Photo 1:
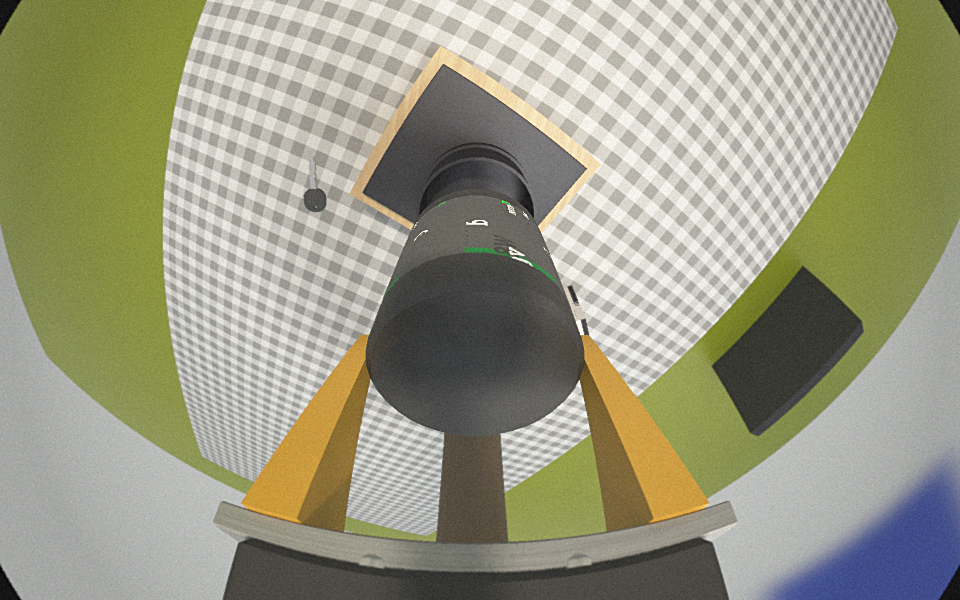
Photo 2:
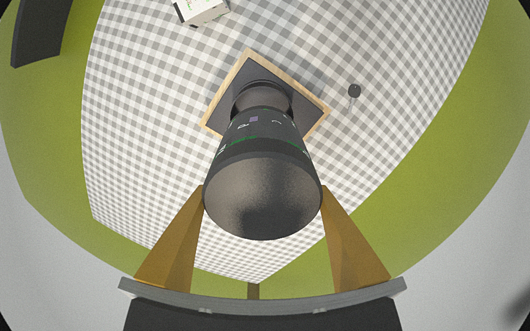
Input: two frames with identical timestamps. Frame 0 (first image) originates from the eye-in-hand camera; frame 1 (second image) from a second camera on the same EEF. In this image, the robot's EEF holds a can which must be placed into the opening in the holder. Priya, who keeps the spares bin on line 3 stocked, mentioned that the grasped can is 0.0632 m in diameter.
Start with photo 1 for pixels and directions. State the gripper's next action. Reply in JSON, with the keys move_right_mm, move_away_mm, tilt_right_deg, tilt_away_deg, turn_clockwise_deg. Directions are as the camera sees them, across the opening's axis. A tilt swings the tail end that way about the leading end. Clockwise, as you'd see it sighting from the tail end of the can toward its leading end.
{"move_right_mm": 0.6, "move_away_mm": 1.6, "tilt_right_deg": 0, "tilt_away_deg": 0, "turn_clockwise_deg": 0}

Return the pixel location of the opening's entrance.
(476, 216)

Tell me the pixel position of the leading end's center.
(475, 252)

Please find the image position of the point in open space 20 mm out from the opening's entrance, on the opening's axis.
(476, 229)

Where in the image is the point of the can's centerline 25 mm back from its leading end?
(475, 280)

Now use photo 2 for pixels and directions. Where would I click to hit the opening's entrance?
(261, 119)

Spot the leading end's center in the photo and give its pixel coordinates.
(262, 140)

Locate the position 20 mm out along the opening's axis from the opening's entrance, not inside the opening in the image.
(261, 125)

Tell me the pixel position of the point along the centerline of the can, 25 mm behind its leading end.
(262, 155)

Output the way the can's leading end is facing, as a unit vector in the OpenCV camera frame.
[-0.01, -0.55, 0.84]

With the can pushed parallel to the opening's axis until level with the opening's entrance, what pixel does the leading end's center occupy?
(262, 120)

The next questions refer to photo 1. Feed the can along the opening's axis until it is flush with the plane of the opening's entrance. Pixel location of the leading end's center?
(475, 214)

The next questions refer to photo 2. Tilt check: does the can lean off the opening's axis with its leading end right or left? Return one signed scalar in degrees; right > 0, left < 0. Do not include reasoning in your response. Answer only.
-0.1
